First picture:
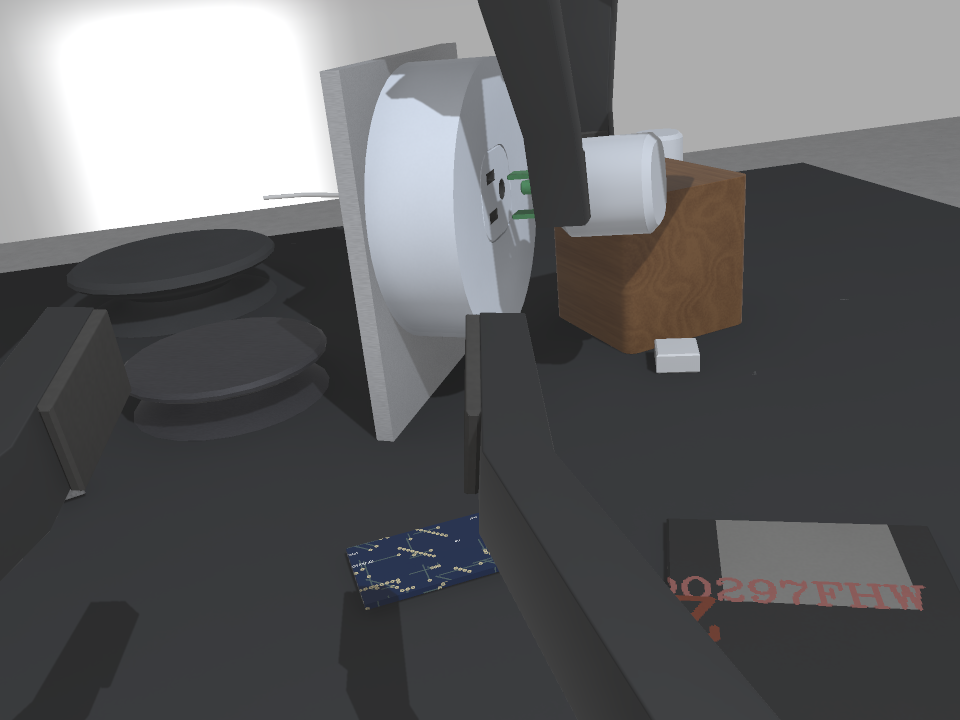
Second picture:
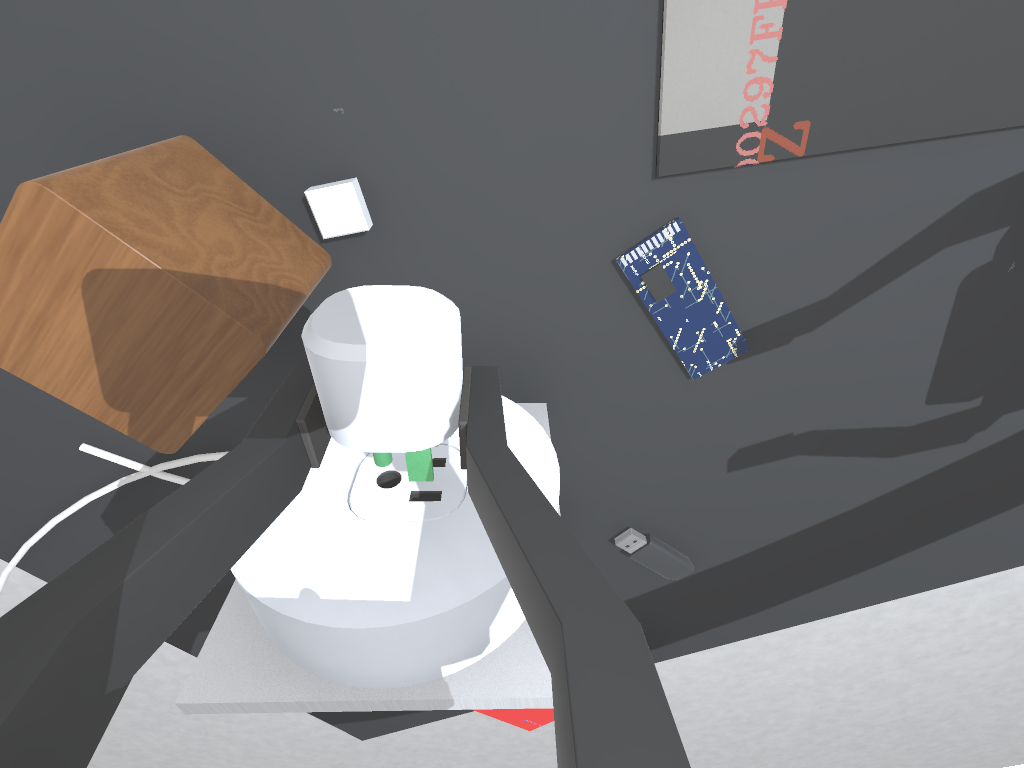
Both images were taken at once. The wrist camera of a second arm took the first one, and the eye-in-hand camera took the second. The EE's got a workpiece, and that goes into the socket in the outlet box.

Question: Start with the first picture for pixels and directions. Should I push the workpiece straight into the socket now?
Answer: No. Tilt the workpiece's back end 3° down in the image and 2° away from the camera, pivoting on its tip. Then guide it straight in.

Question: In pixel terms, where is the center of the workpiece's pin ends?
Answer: [516, 191]

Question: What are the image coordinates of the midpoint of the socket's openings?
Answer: [496, 193]

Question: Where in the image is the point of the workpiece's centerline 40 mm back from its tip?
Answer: [639, 183]

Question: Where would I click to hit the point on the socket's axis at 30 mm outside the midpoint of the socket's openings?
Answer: [586, 191]

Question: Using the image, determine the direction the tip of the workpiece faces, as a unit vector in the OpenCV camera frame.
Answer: [-0.93, 0.00, 0.36]

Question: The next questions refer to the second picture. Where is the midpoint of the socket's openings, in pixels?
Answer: [410, 479]

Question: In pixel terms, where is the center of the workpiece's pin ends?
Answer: [405, 461]

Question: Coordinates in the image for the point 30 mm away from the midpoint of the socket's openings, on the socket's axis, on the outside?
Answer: [394, 392]

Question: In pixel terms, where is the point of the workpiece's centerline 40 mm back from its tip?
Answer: [386, 336]

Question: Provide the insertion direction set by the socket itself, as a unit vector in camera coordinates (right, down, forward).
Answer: [0.01, 0.81, 0.59]

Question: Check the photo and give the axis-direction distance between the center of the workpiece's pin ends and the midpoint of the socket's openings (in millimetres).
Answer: 6.8 mm

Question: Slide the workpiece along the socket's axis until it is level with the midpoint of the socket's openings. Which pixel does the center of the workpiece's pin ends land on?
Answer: [408, 479]

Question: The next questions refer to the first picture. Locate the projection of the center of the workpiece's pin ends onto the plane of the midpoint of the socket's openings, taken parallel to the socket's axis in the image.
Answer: [497, 192]
